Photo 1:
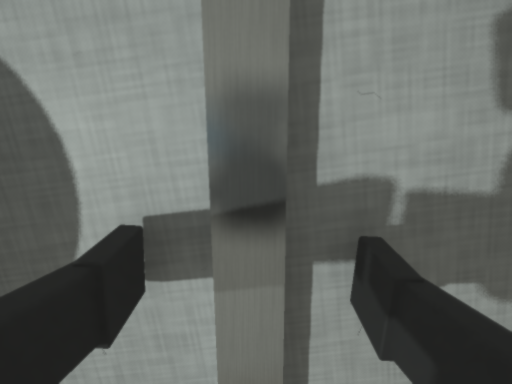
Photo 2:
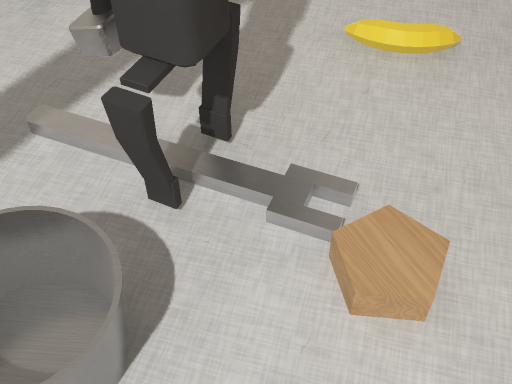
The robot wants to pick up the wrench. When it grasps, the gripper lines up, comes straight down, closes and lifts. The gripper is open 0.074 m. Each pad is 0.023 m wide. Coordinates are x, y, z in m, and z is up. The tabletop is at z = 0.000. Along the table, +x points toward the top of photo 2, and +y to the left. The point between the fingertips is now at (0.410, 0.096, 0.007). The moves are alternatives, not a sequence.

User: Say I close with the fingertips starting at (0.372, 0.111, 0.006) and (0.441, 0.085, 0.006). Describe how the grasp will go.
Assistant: It's held firmly, and lifts cleanly.

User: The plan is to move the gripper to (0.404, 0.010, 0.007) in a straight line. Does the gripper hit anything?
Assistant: Yes.

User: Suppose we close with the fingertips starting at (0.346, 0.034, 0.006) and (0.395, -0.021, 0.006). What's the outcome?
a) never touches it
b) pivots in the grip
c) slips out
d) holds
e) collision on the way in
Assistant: b

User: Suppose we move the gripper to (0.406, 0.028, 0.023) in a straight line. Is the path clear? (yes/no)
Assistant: yes

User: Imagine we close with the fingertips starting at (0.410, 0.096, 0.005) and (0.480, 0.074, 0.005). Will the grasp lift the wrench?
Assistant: No.

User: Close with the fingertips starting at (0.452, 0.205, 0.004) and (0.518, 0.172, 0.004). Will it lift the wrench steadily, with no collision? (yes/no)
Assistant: no

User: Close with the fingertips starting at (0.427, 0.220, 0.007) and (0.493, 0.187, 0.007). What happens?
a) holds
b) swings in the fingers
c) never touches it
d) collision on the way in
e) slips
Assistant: b

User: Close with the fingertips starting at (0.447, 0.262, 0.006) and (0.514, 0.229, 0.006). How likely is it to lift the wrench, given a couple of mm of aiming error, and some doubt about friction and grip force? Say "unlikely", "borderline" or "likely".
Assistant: unlikely

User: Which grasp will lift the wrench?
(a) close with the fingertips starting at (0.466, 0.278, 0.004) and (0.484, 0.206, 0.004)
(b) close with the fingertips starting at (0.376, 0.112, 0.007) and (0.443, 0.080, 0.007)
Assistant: (b)

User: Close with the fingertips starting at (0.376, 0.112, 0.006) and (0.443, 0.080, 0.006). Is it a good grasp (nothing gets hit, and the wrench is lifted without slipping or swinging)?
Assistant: Yes

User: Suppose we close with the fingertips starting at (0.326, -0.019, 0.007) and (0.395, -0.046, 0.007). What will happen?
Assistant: A finger hits the pentagonal wooden block on the way in.

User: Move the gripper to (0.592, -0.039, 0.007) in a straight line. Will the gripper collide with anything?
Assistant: Yes.

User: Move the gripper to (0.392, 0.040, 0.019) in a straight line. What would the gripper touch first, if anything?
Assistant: Nothing

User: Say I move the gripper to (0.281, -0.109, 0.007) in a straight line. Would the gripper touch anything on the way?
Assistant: Yes

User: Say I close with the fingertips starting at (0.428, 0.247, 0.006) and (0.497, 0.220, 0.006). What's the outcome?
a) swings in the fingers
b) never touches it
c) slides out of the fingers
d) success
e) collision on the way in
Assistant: a
